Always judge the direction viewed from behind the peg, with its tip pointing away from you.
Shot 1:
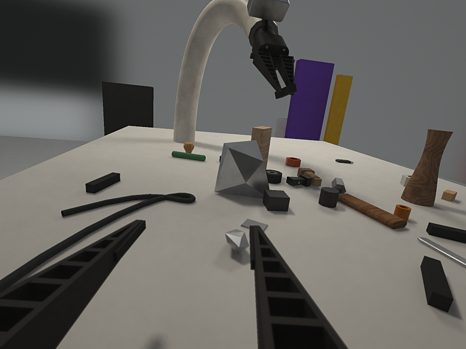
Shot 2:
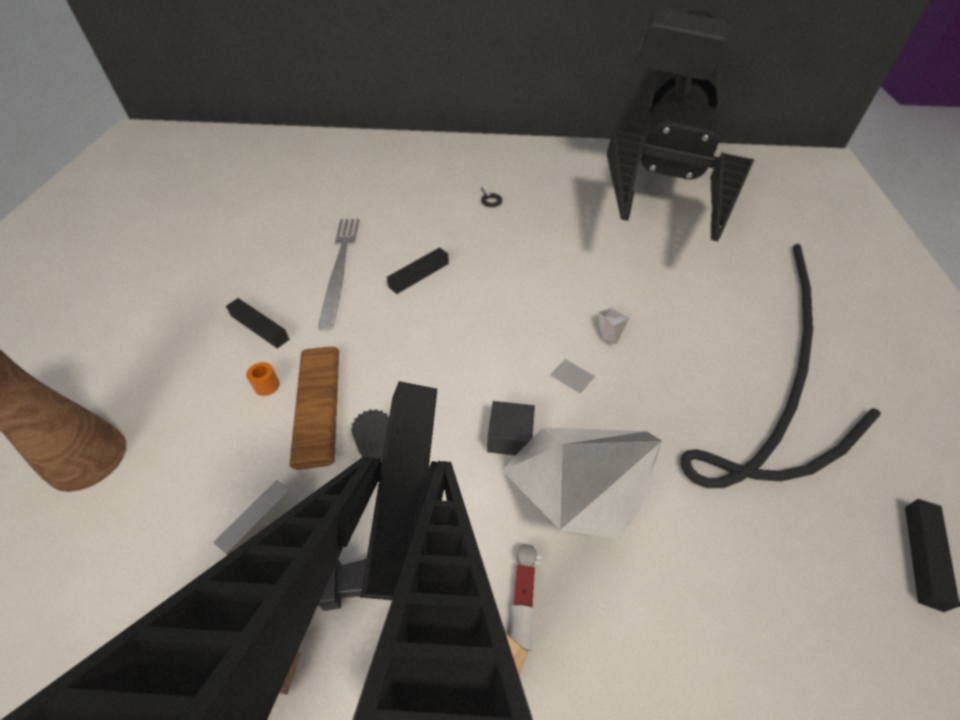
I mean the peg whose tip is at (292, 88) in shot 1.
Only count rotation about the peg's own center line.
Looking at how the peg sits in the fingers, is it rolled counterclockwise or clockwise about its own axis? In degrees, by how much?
clockwise, 18.6°
